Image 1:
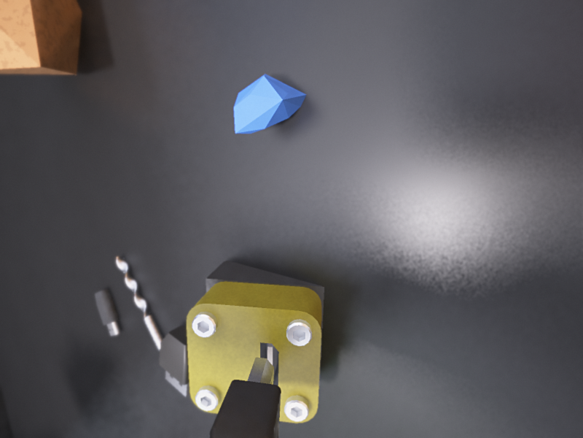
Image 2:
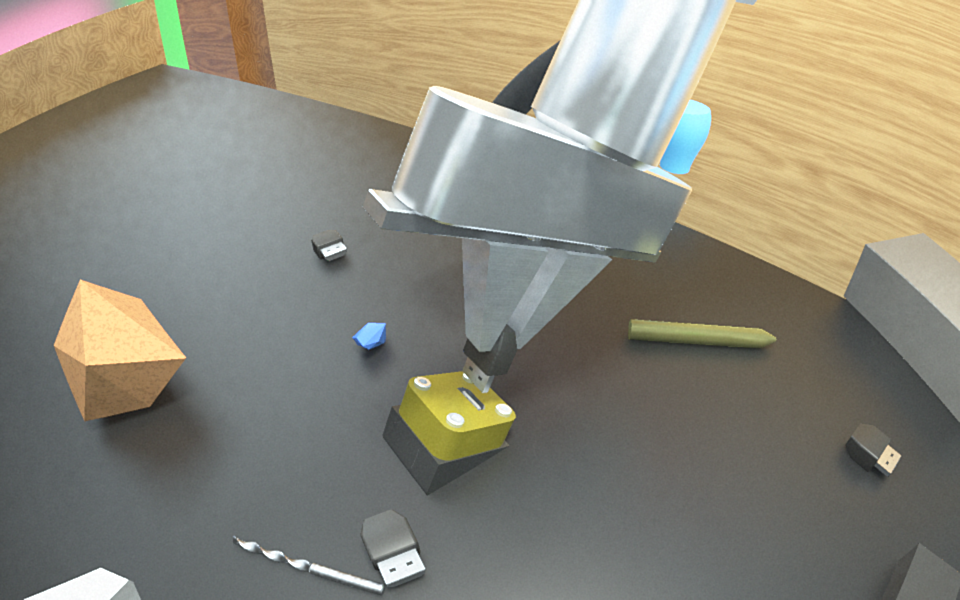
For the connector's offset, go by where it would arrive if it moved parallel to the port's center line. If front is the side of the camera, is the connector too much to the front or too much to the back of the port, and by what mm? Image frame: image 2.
Too much to the back, 1 mm.
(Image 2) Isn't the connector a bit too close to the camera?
No
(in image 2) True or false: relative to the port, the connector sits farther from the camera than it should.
True
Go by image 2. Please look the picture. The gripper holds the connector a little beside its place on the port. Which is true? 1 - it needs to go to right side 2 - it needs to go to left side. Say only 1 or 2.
1
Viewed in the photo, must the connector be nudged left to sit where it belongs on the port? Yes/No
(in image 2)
No
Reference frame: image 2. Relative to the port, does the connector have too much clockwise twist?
Yes.
